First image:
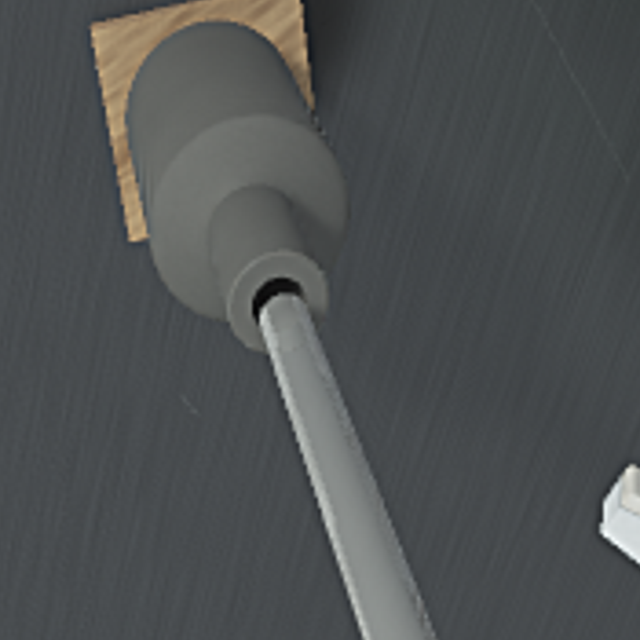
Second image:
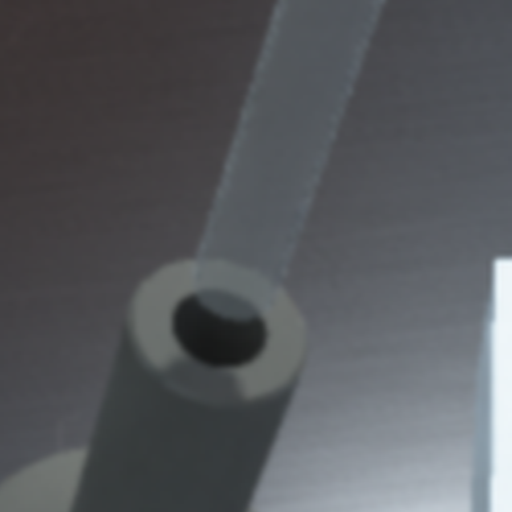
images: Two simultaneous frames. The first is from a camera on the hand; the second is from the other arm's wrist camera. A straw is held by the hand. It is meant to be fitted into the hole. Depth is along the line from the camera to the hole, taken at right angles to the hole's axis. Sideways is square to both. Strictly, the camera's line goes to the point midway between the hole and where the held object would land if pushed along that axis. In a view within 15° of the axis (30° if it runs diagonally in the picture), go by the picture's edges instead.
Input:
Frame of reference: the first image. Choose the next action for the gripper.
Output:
It's lined up and straight, so guide it straight in.

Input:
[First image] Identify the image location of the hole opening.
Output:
(279, 304)

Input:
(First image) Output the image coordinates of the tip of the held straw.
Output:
(283, 317)

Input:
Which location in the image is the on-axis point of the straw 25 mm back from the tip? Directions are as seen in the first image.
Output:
(309, 388)

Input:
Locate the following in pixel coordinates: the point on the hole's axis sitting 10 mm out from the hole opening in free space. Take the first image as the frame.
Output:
(288, 330)

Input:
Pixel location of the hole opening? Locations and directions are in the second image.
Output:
(219, 328)

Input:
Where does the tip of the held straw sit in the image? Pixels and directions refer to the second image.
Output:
(234, 285)

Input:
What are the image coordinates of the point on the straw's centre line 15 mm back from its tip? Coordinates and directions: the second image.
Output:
(281, 145)

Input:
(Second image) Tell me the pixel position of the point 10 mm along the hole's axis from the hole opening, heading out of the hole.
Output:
(248, 241)

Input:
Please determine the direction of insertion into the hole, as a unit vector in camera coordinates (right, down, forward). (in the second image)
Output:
[-0.14, 0.62, 0.77]

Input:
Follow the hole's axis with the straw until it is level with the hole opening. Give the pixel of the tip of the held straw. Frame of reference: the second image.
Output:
(219, 328)

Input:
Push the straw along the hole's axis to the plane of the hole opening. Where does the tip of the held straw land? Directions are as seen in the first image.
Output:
(279, 304)
